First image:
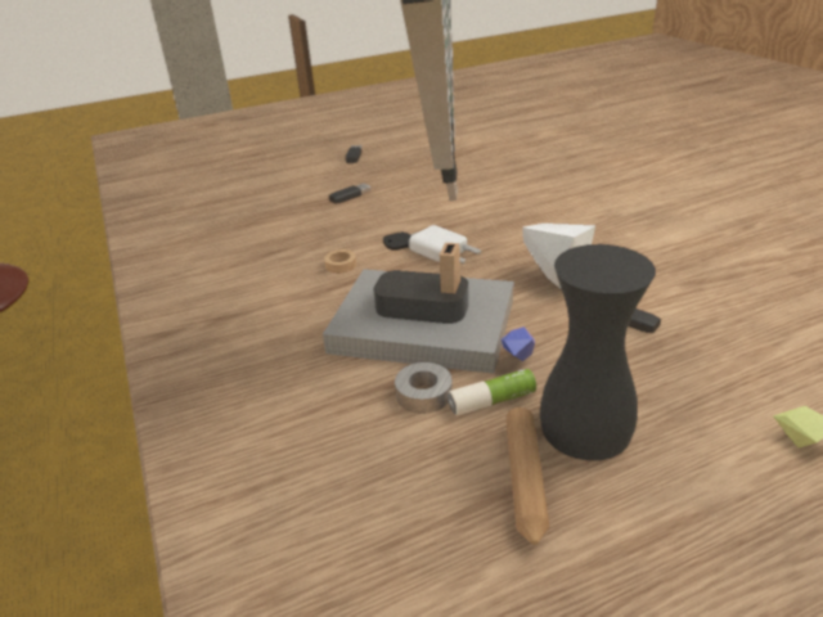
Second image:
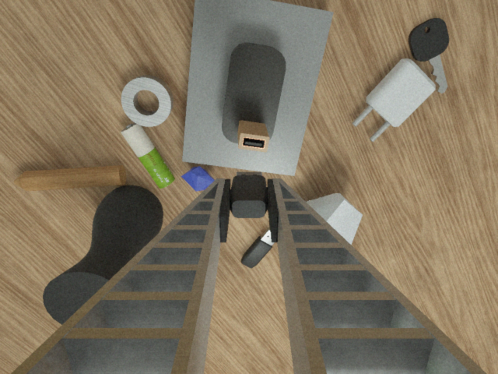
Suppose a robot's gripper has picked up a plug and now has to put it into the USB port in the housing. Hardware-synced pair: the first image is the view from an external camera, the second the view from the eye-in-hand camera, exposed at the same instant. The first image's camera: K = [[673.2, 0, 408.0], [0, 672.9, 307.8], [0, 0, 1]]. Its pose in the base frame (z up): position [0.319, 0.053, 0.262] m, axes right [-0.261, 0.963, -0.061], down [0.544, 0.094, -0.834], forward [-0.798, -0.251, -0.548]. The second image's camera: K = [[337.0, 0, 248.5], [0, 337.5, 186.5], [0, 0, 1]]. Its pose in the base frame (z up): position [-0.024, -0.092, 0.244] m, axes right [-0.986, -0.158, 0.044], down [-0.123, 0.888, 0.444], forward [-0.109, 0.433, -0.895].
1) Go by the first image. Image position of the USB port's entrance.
(449, 248)

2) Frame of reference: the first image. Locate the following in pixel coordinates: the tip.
(453, 196)

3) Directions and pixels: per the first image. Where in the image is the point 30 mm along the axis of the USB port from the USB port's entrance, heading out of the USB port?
(448, 204)

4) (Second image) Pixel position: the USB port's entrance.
(253, 142)

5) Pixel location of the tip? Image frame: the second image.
(249, 176)

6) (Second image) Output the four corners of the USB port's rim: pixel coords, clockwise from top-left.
(243, 137), (265, 140), (263, 148), (242, 145)

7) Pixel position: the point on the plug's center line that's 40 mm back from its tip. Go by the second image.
(248, 208)

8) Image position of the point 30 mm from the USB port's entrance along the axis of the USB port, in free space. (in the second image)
(257, 162)

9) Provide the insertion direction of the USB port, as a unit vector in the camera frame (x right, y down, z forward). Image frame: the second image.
[-0.04, -0.44, 0.89]

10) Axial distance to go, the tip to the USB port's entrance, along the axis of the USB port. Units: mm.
37 mm

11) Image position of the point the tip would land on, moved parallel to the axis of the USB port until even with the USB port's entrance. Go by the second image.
(246, 149)

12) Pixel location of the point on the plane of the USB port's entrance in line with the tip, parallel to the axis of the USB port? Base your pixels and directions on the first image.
(455, 252)

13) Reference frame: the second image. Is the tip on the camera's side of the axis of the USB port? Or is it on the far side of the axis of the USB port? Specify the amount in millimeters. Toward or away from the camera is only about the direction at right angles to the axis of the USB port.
Far side, 3 mm

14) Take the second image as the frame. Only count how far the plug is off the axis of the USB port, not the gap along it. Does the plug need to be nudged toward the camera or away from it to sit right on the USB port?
Toward it

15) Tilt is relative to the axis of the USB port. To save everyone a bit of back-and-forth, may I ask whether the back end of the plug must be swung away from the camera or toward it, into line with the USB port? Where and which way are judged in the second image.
Away

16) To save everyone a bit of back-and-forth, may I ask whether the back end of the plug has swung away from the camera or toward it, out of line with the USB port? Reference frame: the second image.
Toward

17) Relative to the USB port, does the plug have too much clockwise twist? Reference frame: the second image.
No.

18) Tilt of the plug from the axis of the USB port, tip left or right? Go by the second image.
Right
